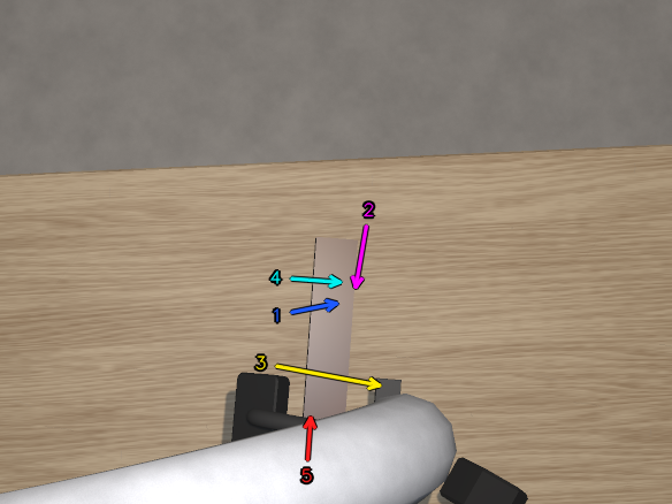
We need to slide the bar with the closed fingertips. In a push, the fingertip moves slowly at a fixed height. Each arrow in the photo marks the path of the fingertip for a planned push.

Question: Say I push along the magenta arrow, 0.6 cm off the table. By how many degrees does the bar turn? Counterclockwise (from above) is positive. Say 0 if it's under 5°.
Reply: 0
